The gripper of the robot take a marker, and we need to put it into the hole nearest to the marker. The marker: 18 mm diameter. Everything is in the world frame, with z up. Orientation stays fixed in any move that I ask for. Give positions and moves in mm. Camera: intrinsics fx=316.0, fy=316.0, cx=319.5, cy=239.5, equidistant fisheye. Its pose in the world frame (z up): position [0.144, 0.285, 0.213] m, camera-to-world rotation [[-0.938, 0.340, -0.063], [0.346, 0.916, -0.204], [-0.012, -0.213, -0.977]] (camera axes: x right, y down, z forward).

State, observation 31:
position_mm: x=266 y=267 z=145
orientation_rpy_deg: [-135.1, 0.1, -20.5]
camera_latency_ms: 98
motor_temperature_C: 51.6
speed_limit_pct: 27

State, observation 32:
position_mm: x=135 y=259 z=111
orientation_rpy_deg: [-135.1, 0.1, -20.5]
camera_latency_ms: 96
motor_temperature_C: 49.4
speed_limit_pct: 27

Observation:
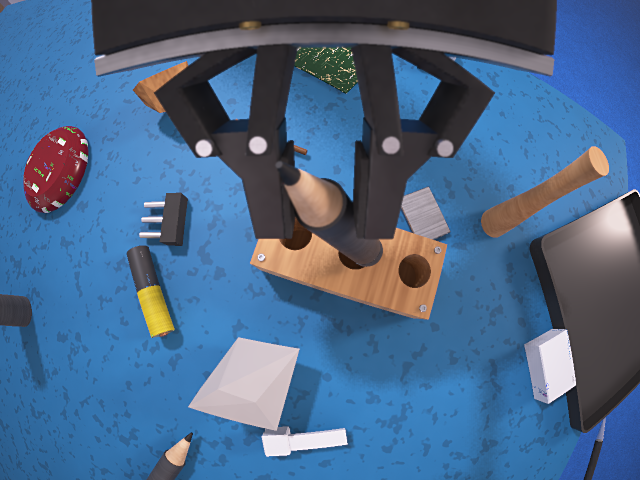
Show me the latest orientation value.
[-135.1, 0.1, -20.5]

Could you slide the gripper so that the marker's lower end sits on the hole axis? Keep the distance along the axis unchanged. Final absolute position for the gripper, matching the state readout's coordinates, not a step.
x=141 y=257 z=111
